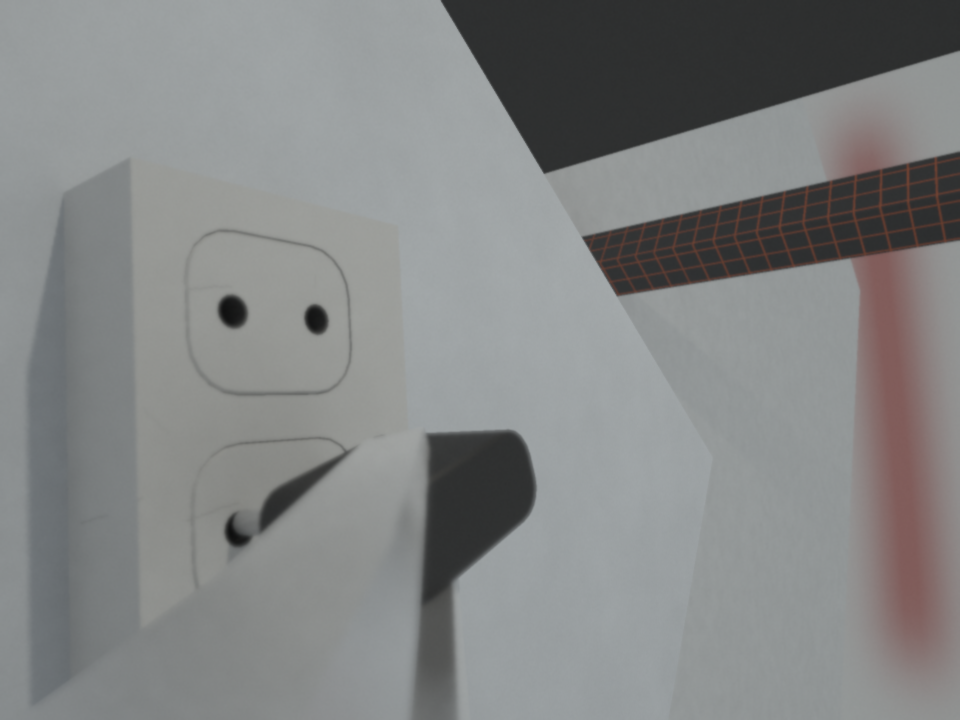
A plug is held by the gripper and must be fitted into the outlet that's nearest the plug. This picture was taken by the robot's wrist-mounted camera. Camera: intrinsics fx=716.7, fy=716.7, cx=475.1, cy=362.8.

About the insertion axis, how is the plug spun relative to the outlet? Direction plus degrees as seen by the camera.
CCW 17°
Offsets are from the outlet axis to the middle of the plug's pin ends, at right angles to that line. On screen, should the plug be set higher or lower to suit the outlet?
lower
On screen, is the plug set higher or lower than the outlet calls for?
higher
